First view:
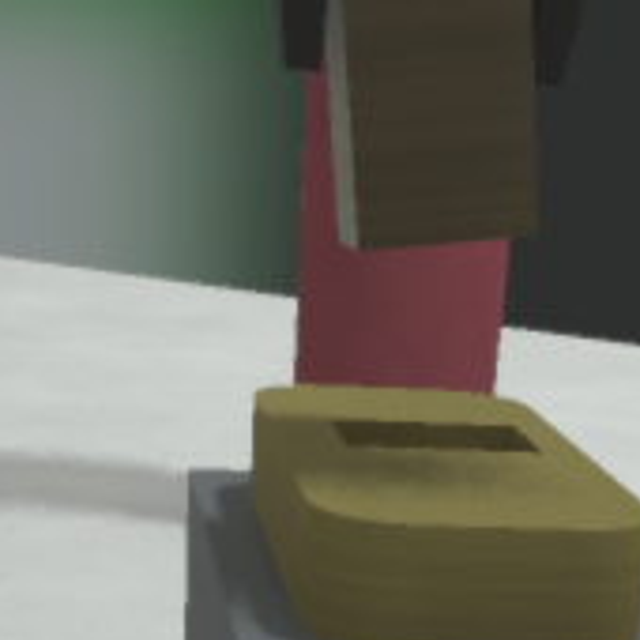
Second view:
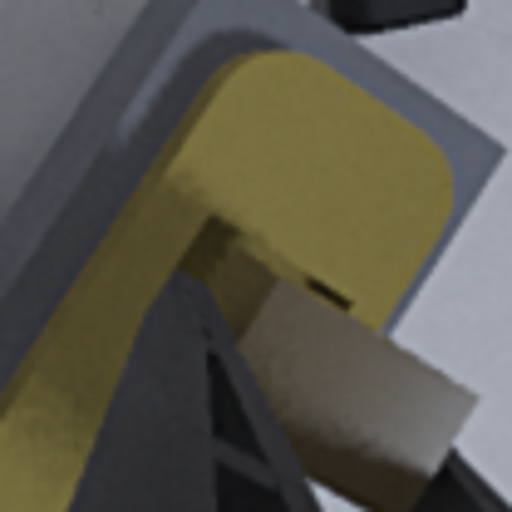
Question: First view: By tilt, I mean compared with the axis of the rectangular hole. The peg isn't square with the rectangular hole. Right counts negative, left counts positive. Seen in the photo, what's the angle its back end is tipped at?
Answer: 7.5°

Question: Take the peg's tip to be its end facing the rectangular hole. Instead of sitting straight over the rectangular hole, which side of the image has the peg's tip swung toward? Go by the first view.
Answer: Right

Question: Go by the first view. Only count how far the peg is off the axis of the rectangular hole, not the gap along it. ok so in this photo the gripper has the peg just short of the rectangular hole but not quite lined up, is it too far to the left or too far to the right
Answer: too far to the left

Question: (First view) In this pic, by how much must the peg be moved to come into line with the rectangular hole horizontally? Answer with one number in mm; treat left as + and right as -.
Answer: -2 mm

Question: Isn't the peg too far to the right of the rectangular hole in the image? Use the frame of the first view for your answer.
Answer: No
